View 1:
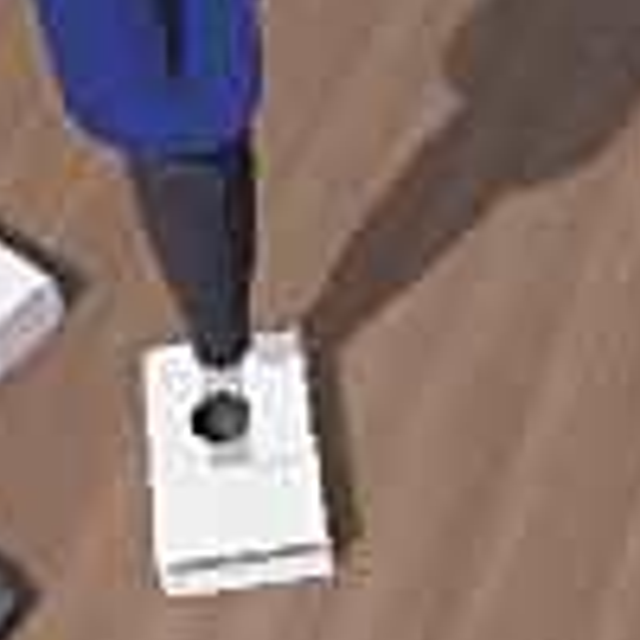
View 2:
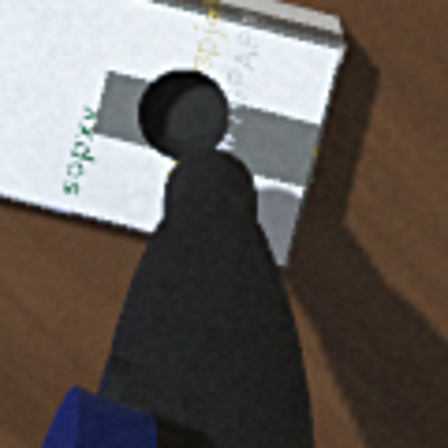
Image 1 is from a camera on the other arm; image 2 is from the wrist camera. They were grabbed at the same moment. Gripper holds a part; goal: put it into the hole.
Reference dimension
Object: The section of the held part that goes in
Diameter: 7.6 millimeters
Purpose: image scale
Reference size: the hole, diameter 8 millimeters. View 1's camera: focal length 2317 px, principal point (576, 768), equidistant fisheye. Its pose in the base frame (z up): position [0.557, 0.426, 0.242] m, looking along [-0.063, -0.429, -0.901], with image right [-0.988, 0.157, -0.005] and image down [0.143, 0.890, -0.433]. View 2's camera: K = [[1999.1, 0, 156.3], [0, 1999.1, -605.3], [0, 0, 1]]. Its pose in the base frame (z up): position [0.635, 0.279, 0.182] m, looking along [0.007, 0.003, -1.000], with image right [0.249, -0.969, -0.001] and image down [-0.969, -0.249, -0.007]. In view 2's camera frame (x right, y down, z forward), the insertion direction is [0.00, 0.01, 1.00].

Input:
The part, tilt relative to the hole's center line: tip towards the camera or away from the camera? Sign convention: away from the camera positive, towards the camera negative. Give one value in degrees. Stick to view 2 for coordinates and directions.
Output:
-1
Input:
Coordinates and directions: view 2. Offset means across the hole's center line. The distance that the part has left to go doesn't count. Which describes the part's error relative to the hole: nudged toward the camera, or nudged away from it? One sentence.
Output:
It's nudged away from the camera.
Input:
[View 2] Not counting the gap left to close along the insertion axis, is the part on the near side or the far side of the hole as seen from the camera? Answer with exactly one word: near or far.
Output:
far
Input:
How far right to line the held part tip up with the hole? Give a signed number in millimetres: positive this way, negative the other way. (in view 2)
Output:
-2
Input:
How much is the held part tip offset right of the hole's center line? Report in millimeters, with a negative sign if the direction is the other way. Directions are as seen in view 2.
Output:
2
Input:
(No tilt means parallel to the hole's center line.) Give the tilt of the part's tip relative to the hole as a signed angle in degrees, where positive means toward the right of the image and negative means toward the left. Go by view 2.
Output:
+2°
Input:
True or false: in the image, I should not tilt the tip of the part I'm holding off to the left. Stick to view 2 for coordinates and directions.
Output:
False
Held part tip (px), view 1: (222, 345)
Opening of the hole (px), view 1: (220, 417)
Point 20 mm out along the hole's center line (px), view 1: (197, 320)
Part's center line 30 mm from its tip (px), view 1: (195, 188)
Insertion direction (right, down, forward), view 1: [0.01, 0.43, 0.90]
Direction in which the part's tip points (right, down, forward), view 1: [-0.03, 0.41, 0.91]
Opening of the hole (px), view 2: (184, 114)
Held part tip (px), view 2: (210, 193)
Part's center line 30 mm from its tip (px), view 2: (206, 382)
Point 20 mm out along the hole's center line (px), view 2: (187, 206)
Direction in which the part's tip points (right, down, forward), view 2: [0.04, -0.02, 1.00]
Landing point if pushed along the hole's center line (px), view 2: (207, 142)
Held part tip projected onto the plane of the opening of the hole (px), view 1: (234, 398)
